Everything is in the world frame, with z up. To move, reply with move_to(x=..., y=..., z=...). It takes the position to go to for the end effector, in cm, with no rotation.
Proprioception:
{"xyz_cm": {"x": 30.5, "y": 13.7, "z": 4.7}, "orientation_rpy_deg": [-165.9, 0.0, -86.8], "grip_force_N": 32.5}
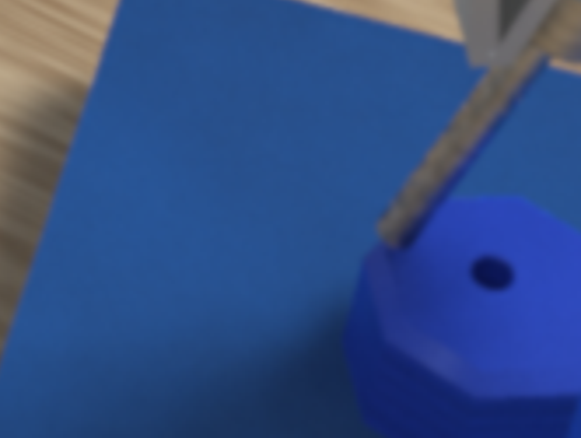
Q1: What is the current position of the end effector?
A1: {"x": 30.5, "y": 13.7, "z": 4.7}
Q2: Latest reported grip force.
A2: 32.5 N
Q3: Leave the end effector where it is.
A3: move_to(x=30.5, y=13.7, z=4.7)
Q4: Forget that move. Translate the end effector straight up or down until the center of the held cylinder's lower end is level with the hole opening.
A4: move_to(x=30.5, y=13.7, z=4.6)
